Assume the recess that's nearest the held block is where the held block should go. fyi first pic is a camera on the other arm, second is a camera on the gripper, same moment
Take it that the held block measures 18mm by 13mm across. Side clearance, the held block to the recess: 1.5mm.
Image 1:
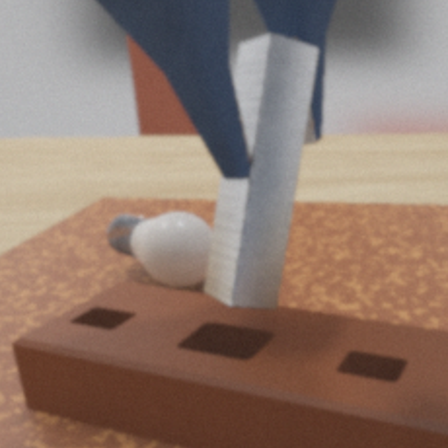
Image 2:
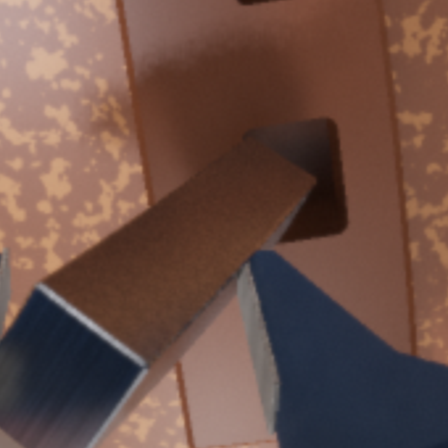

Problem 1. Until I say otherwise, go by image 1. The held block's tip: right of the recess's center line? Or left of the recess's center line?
Right

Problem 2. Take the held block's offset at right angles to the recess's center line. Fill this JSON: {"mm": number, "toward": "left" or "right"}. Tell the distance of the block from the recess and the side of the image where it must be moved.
{"mm": 4, "toward": "left"}

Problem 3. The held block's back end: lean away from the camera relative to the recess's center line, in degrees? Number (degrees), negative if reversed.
14

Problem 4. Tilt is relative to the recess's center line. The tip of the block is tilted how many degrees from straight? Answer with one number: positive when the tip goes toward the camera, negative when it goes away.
+14°

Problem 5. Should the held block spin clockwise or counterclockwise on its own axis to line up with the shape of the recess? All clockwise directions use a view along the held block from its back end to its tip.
Counterclockwise

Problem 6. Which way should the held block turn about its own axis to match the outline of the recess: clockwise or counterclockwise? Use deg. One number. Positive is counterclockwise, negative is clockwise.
38

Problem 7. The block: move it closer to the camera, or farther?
Closer

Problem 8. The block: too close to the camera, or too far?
Too far

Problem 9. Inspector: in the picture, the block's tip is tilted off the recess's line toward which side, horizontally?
Left

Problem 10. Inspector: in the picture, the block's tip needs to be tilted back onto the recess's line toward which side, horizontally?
Right

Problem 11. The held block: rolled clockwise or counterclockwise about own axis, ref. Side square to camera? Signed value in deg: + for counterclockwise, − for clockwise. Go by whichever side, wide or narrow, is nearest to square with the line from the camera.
26

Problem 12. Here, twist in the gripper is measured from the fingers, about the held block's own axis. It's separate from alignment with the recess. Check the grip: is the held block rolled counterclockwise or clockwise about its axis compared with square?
Clockwise
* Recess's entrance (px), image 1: (227, 339)
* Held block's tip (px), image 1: (239, 301)
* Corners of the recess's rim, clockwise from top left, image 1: (173, 347), (207, 320), (278, 332), (249, 361)
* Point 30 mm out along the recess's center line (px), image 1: (217, 224)
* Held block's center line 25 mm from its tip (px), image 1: (254, 203)
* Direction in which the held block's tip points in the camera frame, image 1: [-0.16, 0.98, 0.12]
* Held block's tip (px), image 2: (254, 202)
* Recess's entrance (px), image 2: (296, 182)
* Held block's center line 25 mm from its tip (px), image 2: (198, 255)
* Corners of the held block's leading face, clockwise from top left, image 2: (248, 134), (318, 178), (260, 267), (194, 222)
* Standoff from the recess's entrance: 8 mm
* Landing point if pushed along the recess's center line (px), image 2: (253, 187)
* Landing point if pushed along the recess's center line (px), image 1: (241, 328)

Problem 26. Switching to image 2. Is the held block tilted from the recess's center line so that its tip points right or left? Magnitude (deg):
18° right

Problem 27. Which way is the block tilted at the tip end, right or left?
Right
